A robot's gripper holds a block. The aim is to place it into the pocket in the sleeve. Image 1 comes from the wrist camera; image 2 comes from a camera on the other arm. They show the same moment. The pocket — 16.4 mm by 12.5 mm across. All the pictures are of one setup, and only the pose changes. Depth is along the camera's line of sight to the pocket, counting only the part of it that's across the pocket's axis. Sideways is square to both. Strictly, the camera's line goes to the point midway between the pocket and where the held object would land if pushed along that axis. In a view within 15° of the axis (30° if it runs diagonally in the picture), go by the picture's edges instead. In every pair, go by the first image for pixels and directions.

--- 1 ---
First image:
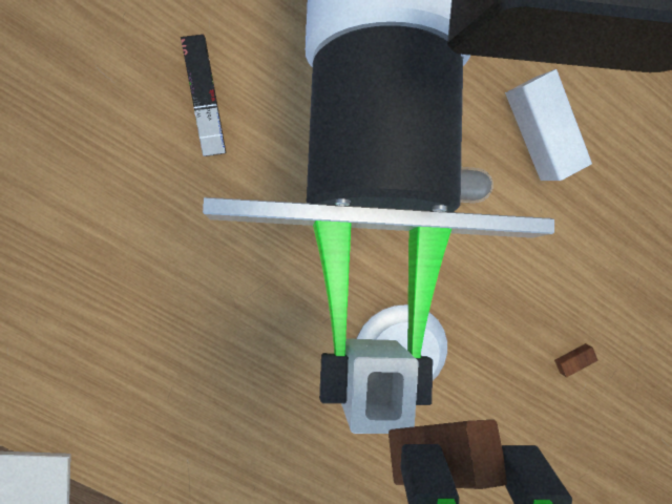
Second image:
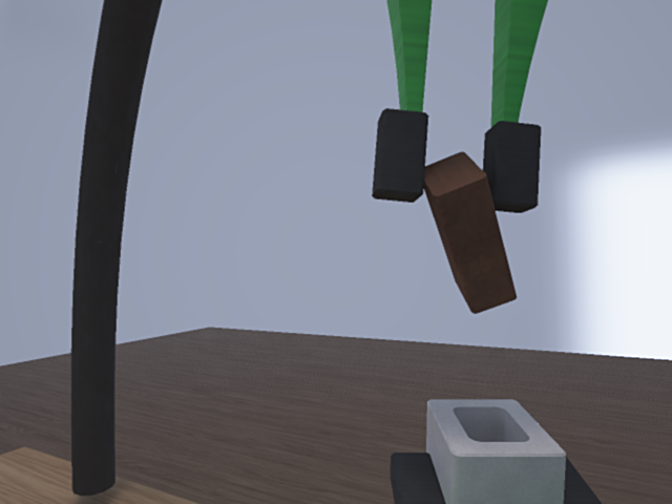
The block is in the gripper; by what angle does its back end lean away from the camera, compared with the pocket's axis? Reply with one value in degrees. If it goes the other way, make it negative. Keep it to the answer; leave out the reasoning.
-10
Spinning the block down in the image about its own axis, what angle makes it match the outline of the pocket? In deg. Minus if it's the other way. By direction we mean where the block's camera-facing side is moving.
1
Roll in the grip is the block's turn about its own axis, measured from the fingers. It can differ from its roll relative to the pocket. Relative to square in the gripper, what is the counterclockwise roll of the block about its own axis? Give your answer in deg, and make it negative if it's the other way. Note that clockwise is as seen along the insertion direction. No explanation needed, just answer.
5
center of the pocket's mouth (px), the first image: x=384, y=396
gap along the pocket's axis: 2.85 cm

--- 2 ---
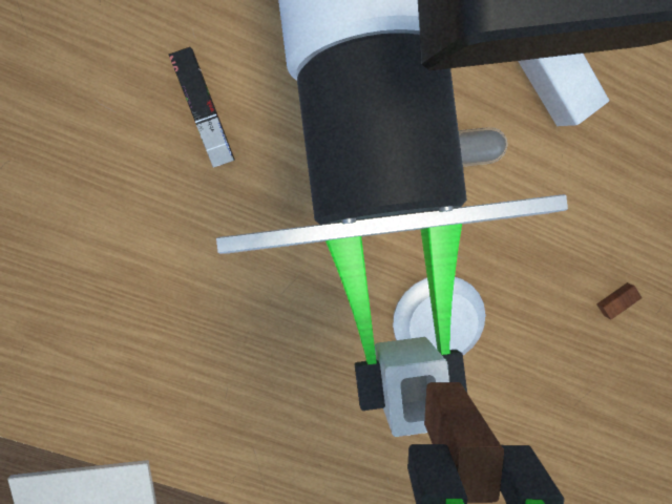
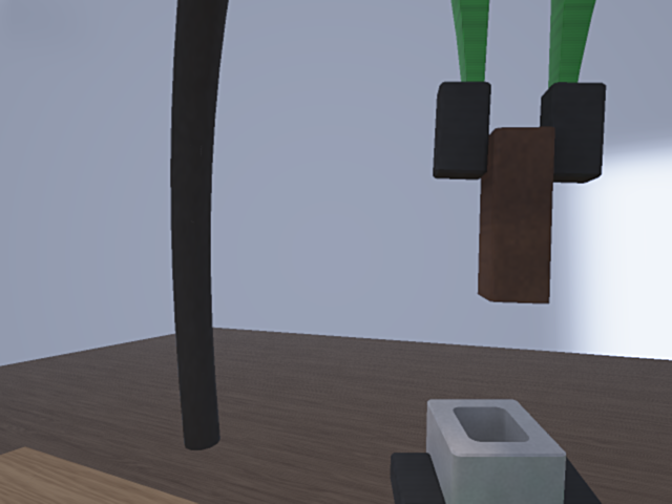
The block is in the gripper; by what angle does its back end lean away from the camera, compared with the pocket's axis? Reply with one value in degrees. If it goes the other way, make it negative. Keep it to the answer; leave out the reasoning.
4
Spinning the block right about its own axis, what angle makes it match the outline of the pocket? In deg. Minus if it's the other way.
-8
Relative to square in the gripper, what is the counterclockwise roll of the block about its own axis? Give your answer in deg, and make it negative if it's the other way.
0
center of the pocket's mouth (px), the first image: x=419, y=398
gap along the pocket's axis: 2.97 cm

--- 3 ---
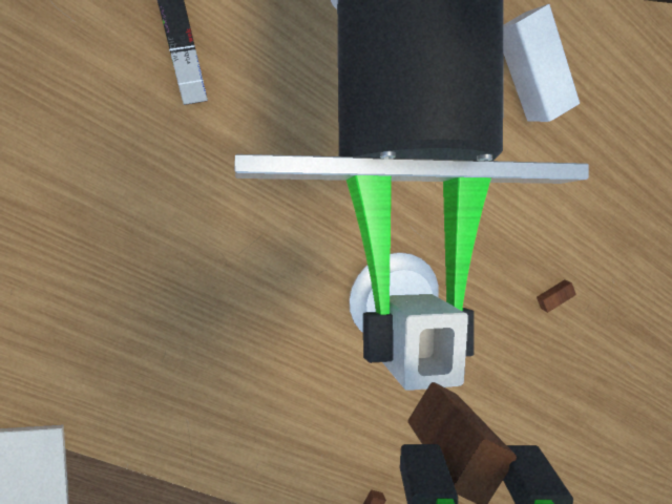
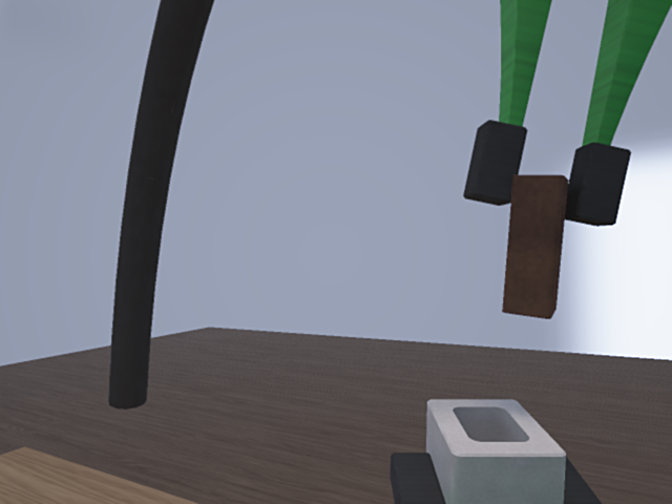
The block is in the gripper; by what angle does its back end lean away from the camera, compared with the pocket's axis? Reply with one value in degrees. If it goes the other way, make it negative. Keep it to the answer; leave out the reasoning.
-2
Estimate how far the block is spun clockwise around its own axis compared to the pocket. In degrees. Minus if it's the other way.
30
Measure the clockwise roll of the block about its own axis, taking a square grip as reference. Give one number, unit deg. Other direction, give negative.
30
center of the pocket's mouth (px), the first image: x=436, y=351
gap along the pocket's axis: 2.31 cm

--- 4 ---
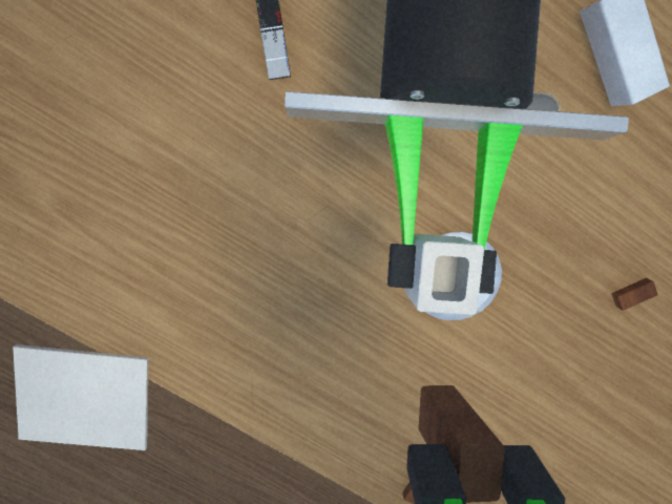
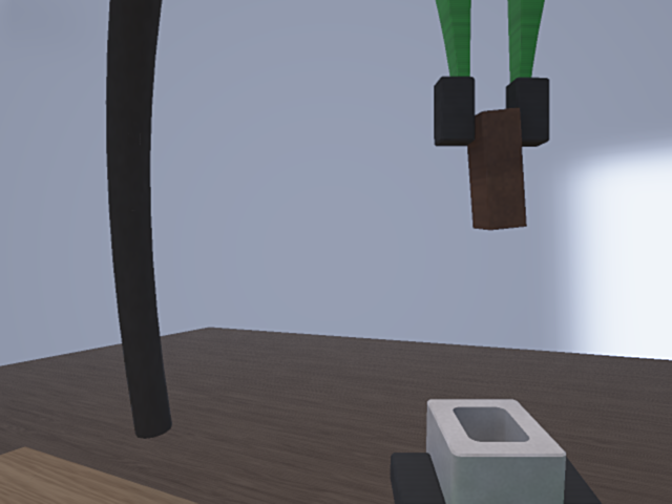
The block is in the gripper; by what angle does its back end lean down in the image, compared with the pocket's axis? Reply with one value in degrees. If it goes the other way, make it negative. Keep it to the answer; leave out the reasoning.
1
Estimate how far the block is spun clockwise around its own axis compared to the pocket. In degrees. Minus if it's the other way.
-3
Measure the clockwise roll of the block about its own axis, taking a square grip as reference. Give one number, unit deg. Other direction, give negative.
1
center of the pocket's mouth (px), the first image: x=450, y=278
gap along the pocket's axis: 4.09 cm

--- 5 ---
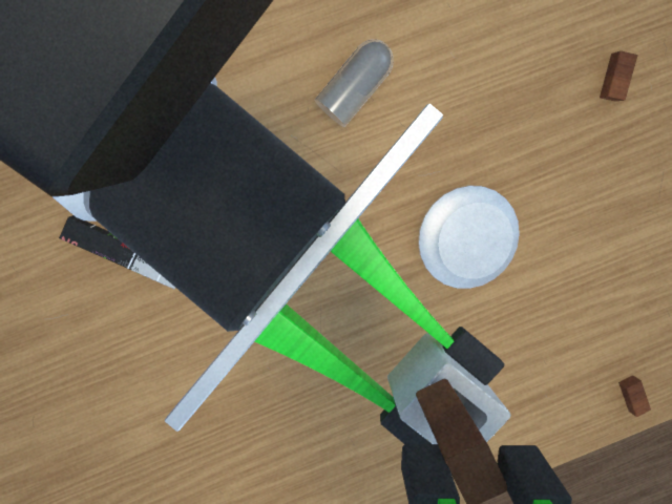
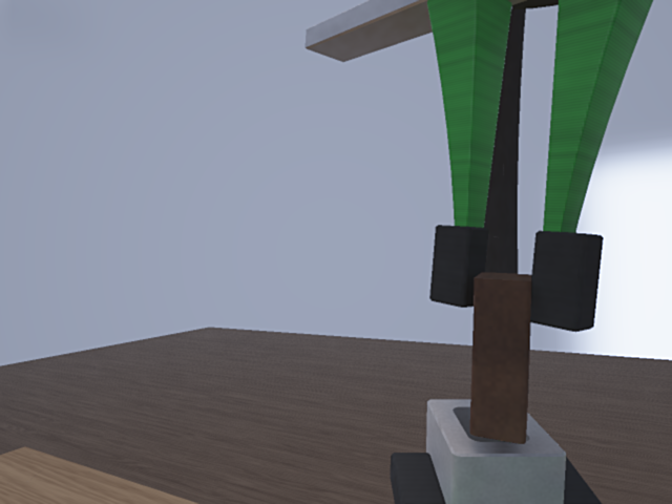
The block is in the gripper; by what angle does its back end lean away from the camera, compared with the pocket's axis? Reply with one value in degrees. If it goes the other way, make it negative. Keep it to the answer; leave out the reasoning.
3
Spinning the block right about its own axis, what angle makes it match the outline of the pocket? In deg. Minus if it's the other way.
-24
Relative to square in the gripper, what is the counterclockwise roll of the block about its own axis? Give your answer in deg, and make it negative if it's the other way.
27
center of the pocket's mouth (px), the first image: x=455, y=416
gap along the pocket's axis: 0.31 cm
